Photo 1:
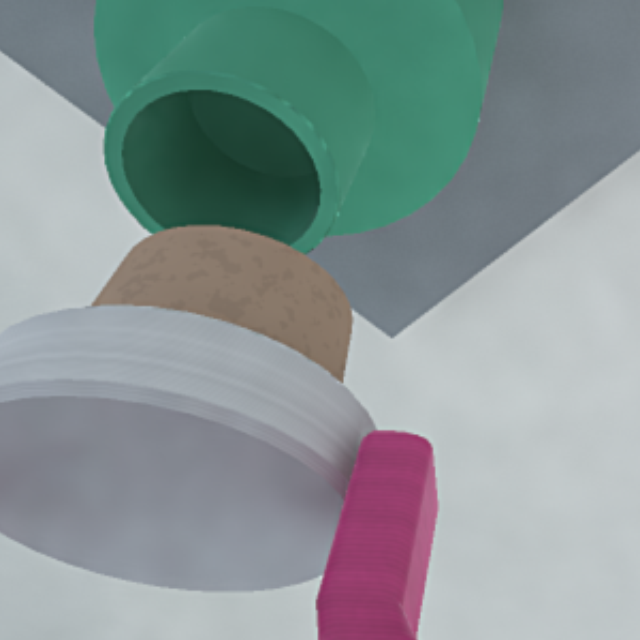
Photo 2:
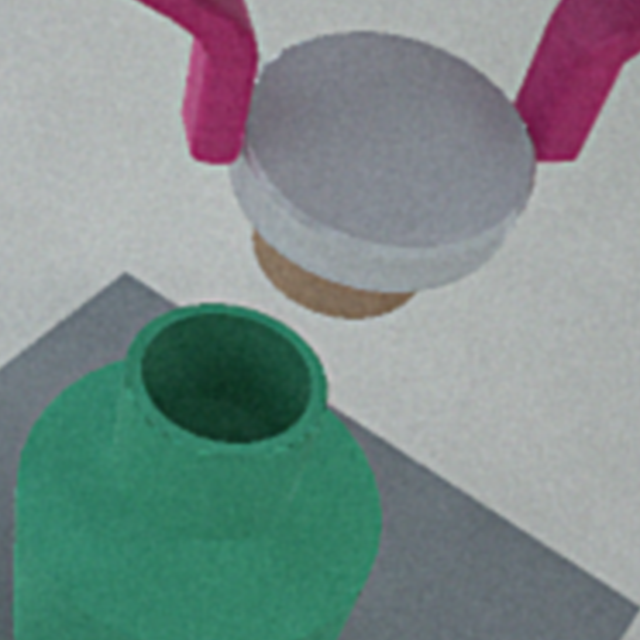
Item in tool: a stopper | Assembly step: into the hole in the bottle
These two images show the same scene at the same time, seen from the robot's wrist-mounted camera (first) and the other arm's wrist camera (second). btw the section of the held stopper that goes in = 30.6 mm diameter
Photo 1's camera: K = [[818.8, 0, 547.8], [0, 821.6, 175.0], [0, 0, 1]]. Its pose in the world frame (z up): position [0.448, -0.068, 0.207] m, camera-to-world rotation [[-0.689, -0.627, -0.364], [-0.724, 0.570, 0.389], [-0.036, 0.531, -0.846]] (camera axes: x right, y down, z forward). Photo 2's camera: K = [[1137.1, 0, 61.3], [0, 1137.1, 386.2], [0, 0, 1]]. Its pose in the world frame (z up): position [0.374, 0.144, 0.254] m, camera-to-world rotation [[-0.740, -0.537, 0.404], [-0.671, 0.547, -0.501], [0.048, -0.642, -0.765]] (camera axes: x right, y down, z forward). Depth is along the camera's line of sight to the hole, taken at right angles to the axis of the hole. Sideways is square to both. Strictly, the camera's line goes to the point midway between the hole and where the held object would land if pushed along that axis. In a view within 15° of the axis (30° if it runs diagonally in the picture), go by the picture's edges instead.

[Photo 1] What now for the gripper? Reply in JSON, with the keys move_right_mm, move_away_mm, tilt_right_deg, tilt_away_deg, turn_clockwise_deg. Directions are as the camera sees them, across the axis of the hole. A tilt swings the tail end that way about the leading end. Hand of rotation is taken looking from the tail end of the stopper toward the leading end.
{"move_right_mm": -10.8, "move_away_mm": 8.7, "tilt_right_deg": -5, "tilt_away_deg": -8, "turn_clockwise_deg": 0}
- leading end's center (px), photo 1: [238, 305]
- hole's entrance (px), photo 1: [222, 178]
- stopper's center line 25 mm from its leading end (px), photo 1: [160, 497]
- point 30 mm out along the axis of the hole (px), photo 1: [134, 305]
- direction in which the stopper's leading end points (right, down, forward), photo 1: [0.04, -0.67, 0.74]
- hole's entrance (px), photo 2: [226, 375]
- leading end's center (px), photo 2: [339, 246]
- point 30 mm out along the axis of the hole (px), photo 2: [255, 254]
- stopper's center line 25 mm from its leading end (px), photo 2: [385, 139]
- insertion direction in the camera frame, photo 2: [-0.05, 0.64, 0.77]
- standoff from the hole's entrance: 30.7 mm
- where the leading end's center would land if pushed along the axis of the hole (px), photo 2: [300, 369]
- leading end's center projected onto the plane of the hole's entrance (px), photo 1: [307, 175]
